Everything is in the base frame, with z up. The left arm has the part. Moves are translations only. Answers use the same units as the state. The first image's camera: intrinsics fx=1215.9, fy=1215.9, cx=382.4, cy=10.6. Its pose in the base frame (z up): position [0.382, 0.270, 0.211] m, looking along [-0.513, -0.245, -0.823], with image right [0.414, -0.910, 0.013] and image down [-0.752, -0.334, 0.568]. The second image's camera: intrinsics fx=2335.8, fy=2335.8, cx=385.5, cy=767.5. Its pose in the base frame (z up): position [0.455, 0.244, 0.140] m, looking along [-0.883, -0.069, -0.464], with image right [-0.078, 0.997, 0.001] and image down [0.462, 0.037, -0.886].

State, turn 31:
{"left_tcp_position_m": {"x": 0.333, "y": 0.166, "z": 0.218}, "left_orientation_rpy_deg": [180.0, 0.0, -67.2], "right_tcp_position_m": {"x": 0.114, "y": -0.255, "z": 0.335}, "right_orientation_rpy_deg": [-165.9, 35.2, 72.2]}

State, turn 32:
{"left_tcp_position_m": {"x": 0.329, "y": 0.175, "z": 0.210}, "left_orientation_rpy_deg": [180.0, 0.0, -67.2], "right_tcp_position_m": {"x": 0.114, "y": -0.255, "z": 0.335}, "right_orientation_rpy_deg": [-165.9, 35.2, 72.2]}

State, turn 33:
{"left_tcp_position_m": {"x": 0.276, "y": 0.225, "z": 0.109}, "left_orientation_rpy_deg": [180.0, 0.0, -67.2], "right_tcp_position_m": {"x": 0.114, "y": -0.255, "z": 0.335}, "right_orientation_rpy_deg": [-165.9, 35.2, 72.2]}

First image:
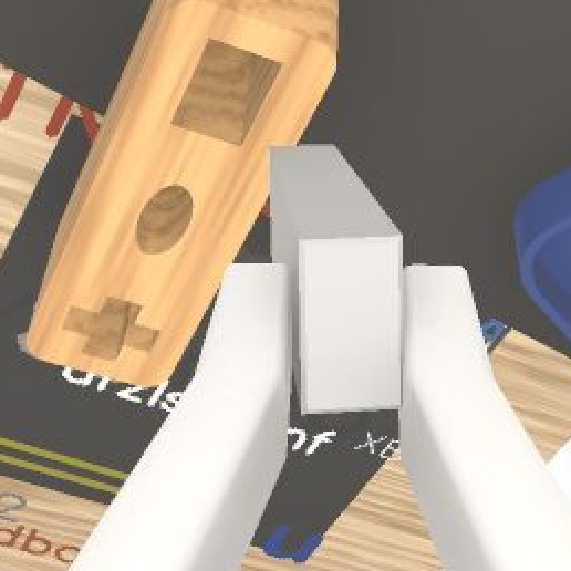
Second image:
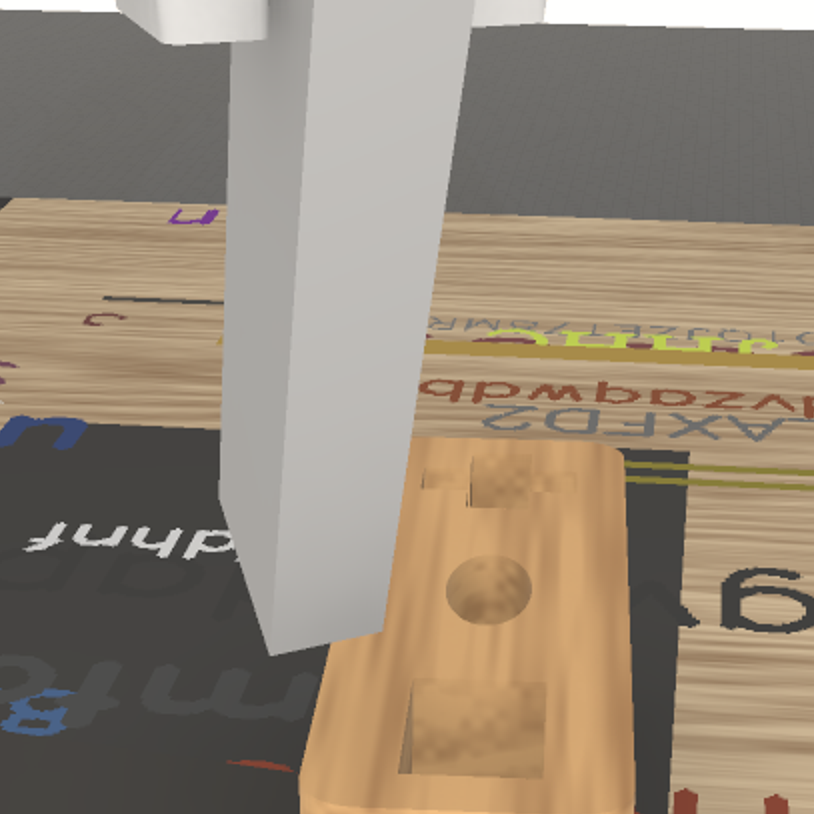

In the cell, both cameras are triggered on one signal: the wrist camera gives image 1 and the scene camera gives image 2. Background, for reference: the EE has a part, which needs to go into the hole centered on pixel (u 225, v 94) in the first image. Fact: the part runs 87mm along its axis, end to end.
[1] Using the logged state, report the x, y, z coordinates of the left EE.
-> {"x": 0.276, "y": 0.225, "z": 0.109}
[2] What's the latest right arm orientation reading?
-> [-165.9, 35.2, 72.2]
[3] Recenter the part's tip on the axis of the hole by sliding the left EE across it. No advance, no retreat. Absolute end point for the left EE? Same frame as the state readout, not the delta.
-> {"x": 0.282, "y": 0.243, "z": 0.109}
